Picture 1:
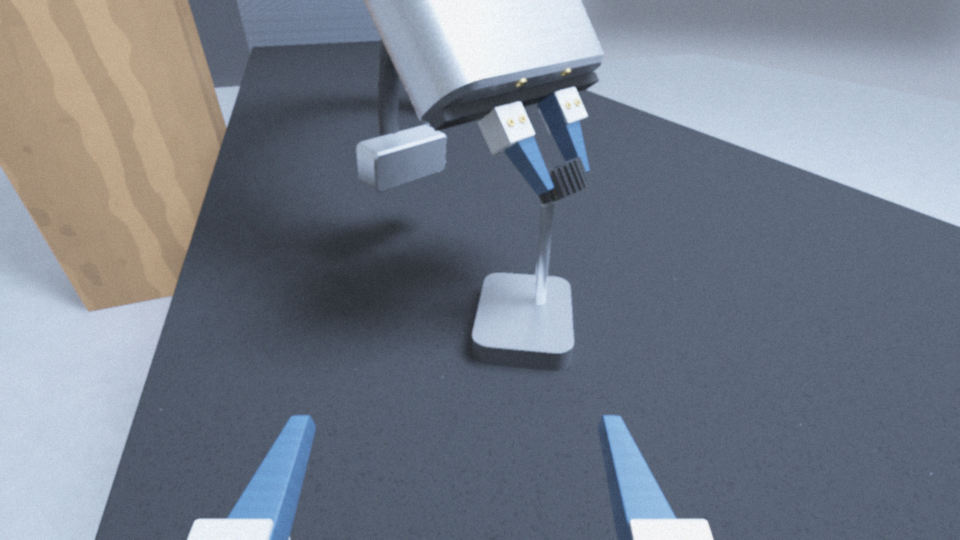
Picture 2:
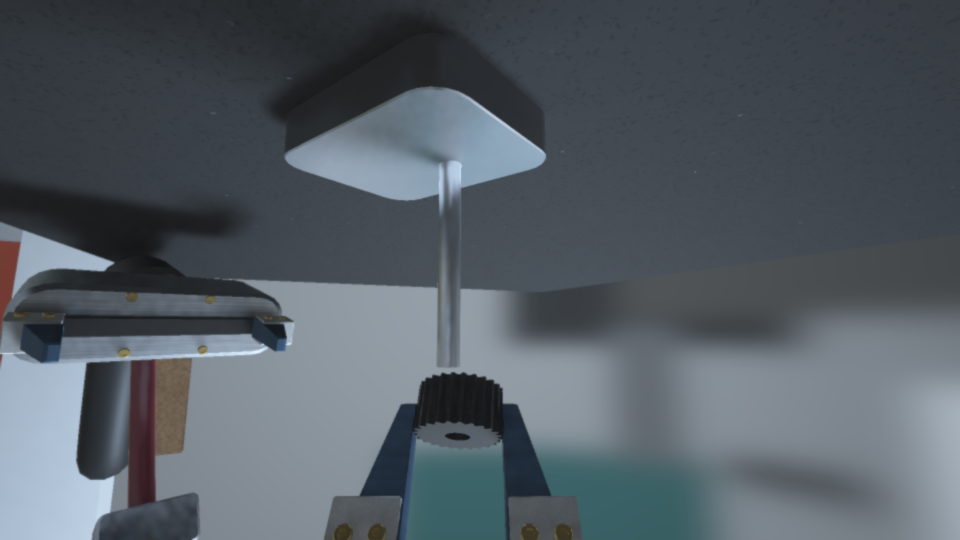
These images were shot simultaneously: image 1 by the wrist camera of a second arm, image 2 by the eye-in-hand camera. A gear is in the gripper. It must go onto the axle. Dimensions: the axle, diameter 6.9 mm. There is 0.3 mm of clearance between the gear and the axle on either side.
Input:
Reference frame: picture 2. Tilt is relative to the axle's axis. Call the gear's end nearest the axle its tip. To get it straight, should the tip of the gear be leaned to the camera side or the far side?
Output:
Lean it 30.6° to the camera side.

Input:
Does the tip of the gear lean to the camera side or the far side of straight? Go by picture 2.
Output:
It leans to the far side, by 30.6°.

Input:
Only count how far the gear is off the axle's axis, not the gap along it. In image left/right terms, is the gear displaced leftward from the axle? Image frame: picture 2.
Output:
No

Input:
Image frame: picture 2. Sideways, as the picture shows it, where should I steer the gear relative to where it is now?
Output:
Further left

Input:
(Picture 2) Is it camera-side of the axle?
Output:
No.

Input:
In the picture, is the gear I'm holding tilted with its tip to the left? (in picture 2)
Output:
No
